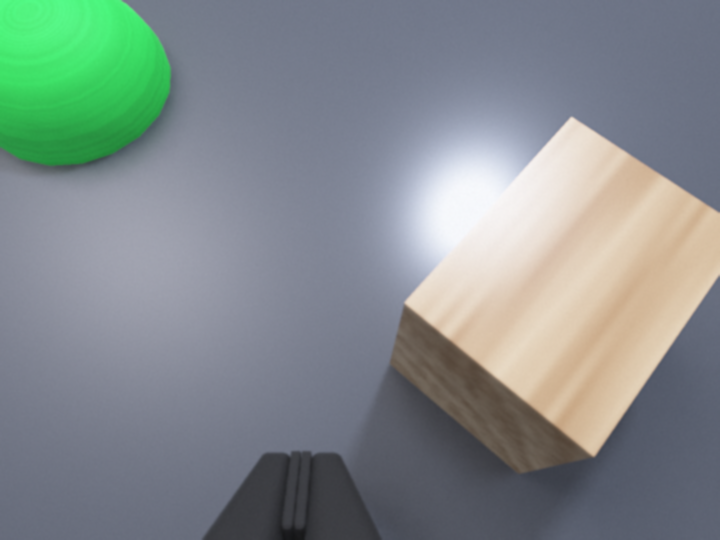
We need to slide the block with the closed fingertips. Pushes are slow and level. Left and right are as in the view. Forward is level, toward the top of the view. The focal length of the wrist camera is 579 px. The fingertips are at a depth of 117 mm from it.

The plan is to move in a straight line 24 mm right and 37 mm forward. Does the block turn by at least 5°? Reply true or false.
true
